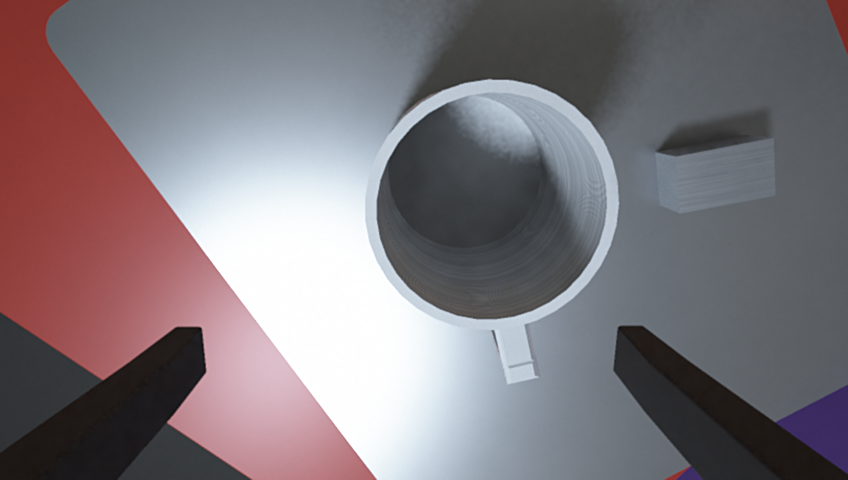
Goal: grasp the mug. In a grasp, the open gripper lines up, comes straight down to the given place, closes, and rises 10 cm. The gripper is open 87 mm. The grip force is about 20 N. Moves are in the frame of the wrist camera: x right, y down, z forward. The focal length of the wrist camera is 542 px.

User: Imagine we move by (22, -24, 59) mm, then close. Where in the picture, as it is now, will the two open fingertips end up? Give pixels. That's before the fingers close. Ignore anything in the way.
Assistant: (347, 237) and (618, 237)

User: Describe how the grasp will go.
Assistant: It's held firmly, and lifts cleanly.
